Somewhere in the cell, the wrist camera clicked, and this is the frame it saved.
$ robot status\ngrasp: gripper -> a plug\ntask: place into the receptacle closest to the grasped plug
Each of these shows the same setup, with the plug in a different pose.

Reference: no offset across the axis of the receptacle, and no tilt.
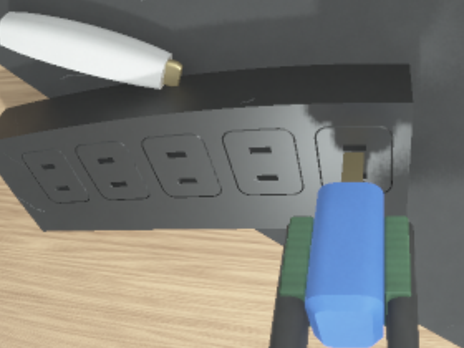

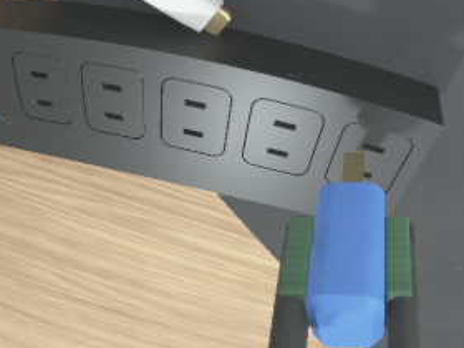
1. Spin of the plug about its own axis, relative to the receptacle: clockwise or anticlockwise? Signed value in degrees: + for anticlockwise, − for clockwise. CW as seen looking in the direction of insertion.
19
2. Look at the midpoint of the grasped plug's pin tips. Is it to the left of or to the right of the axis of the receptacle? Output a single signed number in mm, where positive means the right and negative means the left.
-4
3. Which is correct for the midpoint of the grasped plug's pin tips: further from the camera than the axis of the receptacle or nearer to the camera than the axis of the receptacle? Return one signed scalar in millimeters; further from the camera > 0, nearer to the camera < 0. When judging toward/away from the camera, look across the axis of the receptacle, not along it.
-6
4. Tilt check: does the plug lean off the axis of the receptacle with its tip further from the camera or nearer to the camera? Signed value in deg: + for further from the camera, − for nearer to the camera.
0
